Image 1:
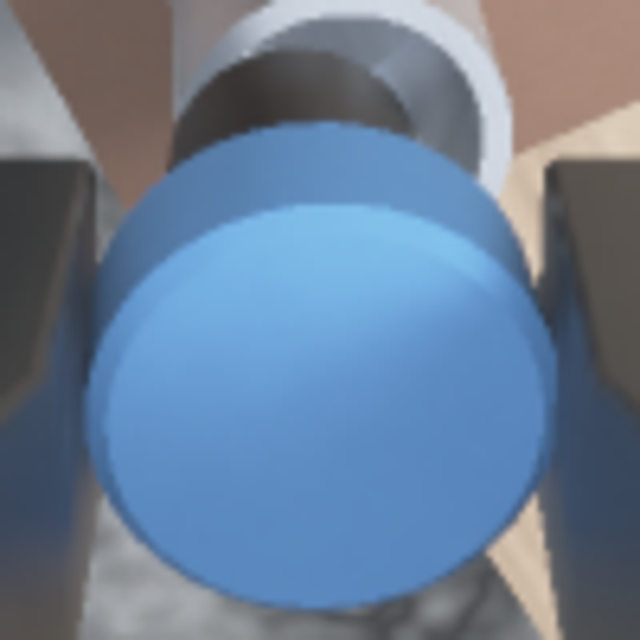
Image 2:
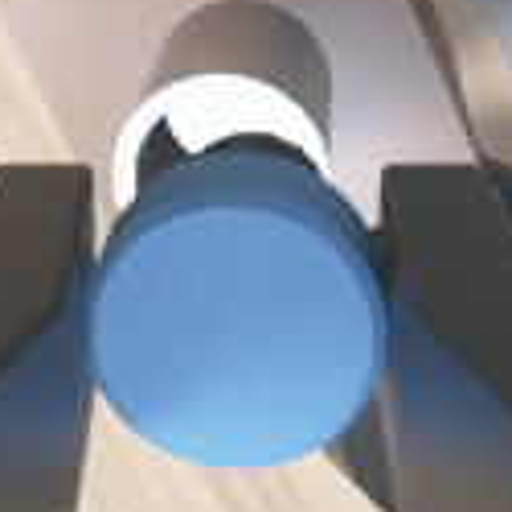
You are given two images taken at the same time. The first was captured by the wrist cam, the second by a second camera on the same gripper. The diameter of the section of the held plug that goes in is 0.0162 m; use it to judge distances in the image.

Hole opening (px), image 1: (344, 145)
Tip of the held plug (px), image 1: (293, 163)
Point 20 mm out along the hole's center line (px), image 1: (371, 310)
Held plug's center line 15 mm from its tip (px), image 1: (308, 288)
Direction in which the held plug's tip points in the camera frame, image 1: [-0.06, -0.49, 0.87]
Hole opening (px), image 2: (221, 180)
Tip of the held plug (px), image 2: (253, 206)
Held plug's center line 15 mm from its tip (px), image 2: (243, 269)
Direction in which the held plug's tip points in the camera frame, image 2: [0.06, -0.38, 0.92]
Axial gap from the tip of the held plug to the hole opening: 4 mm
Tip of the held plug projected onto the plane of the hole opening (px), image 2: (255, 190)
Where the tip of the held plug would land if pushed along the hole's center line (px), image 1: (289, 132)
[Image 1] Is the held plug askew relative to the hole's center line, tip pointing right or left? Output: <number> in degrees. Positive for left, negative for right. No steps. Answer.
0
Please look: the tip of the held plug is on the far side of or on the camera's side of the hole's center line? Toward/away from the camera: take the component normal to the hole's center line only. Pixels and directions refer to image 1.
Camera's side
